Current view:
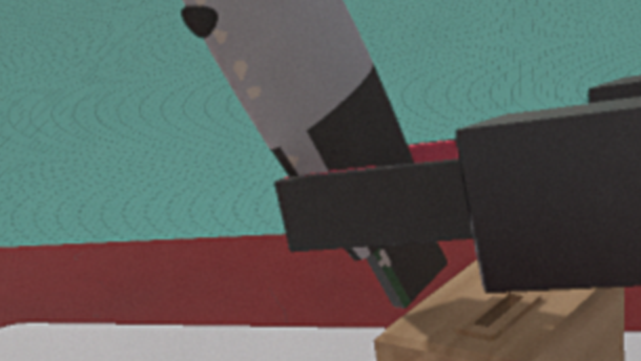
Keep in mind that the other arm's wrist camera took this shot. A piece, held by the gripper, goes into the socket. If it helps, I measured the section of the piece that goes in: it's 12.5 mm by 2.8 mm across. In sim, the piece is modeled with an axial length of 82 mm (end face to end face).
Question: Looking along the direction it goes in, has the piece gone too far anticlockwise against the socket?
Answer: No
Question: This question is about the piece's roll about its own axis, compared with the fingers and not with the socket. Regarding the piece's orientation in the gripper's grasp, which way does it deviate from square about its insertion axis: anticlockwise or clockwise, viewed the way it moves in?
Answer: Clockwise
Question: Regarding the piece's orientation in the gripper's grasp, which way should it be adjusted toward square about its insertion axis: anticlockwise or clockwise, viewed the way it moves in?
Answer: Anticlockwise
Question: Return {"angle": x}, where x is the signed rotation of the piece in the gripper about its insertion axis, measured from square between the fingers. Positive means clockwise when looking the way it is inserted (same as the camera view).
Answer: {"angle": 16}
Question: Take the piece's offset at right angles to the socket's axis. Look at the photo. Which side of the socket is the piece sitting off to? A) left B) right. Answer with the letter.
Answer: A
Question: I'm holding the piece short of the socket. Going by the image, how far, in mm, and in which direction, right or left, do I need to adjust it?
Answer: 12.5 mm, right
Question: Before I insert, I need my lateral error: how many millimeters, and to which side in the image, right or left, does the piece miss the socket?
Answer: 12.5 mm, left
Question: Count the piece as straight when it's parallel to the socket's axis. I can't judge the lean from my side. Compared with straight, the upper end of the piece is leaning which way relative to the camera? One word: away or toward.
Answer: toward
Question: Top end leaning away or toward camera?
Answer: toward
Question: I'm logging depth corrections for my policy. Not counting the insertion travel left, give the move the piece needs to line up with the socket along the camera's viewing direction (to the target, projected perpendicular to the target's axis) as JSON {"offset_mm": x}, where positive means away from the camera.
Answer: {"offset_mm": -7.2}
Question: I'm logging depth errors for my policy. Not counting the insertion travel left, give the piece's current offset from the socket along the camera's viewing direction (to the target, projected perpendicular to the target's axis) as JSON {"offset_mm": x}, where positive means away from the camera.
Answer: {"offset_mm": 7.2}
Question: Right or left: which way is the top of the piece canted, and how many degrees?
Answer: Left, 20 degrees
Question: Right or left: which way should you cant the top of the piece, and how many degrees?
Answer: Right, 20 degrees
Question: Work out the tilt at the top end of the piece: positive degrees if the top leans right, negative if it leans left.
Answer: -20°
